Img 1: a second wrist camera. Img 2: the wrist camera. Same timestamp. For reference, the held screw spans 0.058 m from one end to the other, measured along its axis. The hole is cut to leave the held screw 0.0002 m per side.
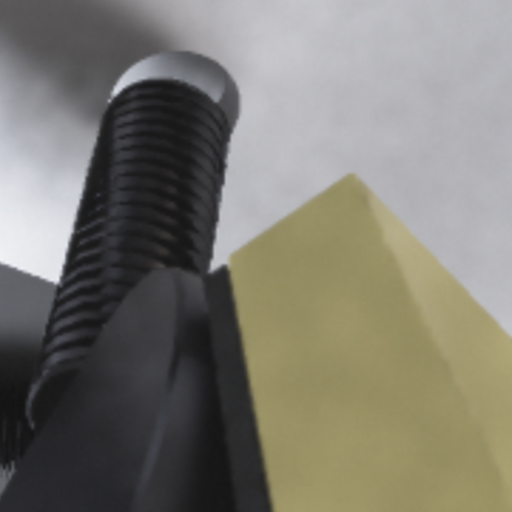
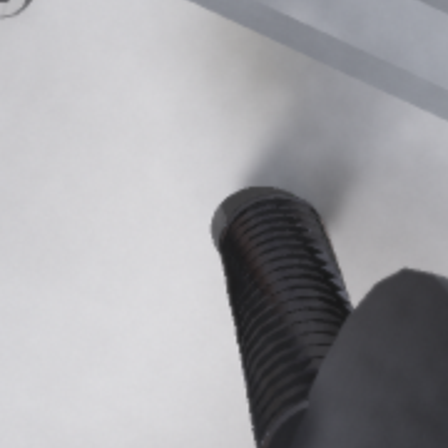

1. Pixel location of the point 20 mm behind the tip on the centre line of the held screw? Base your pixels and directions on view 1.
[128, 306]
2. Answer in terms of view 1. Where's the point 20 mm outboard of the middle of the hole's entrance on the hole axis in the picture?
[218, 262]
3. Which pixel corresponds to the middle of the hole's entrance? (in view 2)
[266, 233]
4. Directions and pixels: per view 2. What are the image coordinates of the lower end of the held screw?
[272, 239]
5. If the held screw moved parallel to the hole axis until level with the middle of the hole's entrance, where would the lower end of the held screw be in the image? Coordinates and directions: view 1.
[163, 116]
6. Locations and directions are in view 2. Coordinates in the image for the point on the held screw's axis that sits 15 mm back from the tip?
[297, 332]
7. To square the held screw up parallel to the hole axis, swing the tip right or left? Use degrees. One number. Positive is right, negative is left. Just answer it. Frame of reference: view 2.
13
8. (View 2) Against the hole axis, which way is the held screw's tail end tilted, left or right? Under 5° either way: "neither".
right
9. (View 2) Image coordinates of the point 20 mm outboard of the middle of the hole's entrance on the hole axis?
[233, 382]
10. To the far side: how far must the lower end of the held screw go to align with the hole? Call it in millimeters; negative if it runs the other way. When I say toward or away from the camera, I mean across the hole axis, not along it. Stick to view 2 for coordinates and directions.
1
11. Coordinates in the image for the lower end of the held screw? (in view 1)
[166, 127]
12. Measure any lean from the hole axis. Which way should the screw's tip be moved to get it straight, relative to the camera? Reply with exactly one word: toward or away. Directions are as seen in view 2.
toward
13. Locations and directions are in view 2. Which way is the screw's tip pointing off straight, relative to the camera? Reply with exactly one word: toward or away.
away
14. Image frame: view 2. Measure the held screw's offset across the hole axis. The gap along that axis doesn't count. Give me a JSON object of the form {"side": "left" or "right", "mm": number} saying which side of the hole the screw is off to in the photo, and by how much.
{"side": "right", "mm": 1}
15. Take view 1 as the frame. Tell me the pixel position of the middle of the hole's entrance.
[174, 109]
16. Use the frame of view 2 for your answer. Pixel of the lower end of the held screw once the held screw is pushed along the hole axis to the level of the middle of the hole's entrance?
[275, 228]
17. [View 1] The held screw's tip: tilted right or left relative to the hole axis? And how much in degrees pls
16° right
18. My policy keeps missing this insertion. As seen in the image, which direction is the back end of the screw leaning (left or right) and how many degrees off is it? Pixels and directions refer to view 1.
Left, 16 degrees
